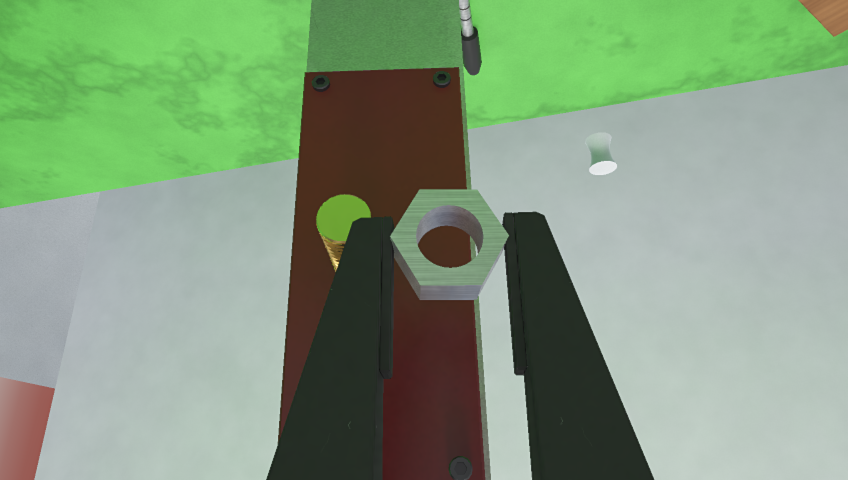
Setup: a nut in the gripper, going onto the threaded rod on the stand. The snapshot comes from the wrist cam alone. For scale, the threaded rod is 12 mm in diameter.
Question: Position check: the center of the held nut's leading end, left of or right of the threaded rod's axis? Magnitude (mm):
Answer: right, 20 mm
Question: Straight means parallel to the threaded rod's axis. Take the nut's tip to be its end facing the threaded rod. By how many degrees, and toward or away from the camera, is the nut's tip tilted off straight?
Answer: 3 degrees, away from the camera.
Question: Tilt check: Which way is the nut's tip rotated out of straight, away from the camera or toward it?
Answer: The tip is rotated 3° away from the camera.
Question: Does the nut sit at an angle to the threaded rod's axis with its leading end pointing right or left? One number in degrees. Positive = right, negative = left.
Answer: -2
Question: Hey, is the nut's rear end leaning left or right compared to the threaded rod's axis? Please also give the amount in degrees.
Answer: right, 2 deg
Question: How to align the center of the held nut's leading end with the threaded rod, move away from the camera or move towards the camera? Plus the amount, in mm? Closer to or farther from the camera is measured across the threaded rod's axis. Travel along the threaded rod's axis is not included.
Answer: away, 12 mm
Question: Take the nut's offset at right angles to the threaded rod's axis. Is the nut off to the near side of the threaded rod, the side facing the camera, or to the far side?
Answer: near
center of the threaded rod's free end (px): (343, 217)
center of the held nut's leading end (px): (446, 254)
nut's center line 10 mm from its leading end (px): (449, 236)
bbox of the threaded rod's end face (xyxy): [316, 193, 370, 242]
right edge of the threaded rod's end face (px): (370, 213)
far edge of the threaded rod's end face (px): (340, 193)
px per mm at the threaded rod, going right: 4.8
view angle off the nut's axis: 20 deg
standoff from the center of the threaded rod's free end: 1 mm
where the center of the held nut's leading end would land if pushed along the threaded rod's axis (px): (446, 255)
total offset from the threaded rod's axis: 23 mm
